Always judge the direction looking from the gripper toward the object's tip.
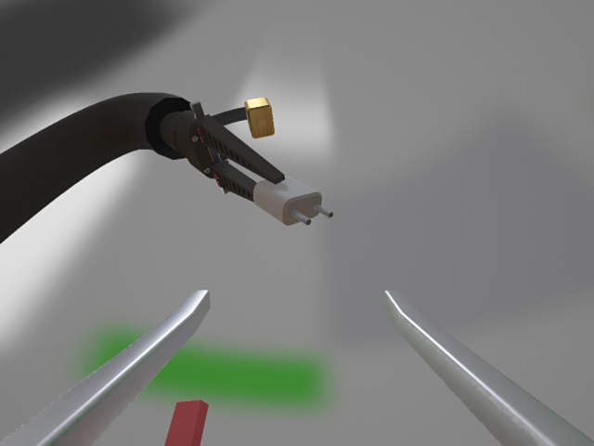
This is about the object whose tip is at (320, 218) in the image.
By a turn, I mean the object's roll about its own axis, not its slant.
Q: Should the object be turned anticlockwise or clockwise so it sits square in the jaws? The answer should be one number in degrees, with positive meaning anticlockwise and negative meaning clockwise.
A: -17

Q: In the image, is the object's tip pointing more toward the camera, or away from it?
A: toward

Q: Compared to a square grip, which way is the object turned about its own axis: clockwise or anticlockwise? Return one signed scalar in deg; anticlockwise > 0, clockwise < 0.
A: 17
